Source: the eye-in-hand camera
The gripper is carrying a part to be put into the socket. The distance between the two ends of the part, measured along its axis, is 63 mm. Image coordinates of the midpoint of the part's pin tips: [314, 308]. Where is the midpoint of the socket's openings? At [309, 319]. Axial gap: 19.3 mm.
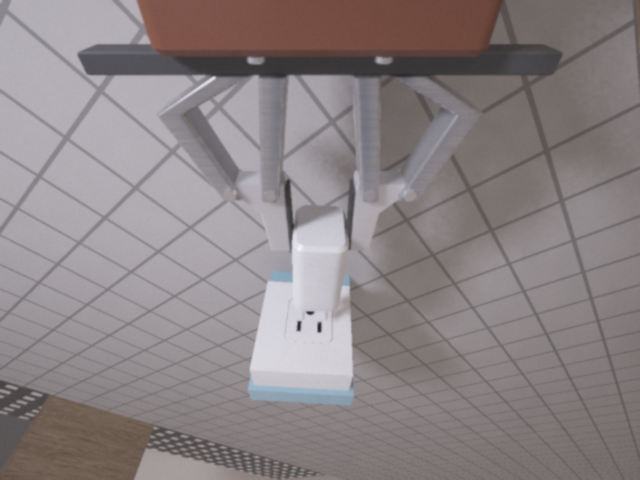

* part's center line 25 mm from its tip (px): [316, 280]
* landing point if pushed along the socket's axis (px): [313, 325]
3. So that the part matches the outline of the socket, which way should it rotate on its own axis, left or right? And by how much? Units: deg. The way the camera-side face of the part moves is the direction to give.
2° left
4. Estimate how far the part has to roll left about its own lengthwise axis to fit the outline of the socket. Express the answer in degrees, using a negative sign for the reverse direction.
2
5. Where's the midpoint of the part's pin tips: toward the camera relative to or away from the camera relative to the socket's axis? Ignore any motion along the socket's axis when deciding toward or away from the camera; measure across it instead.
toward
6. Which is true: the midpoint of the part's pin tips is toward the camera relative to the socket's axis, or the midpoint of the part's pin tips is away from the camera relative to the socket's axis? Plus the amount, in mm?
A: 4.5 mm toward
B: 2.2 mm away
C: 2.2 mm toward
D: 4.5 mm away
A
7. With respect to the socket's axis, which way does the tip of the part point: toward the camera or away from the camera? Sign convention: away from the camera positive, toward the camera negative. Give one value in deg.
-2
